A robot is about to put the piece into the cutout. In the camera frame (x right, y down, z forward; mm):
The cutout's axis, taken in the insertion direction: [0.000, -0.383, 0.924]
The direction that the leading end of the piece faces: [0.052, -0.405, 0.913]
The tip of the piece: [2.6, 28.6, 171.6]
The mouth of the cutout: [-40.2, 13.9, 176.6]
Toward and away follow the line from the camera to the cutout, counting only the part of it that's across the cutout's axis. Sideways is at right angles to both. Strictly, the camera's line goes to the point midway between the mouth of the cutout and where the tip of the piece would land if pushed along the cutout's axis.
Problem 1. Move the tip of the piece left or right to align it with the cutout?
left
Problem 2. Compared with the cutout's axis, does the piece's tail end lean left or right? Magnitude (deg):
3° left
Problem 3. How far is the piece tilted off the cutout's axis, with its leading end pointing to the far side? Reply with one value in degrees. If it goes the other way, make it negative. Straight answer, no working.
-2
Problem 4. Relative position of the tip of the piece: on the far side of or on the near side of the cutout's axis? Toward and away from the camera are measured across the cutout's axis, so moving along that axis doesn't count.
far side
